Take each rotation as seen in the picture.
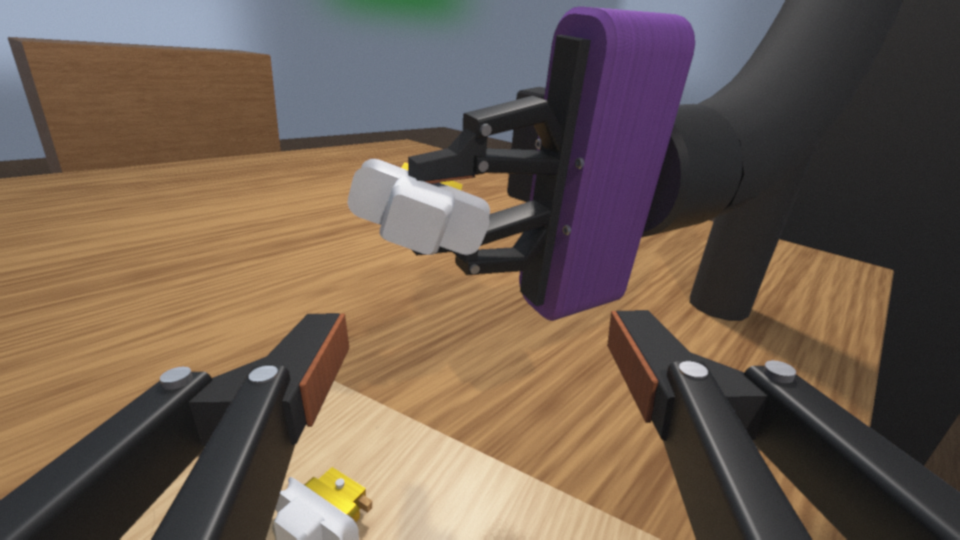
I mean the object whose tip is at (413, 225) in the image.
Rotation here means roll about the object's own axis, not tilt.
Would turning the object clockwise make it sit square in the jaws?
No
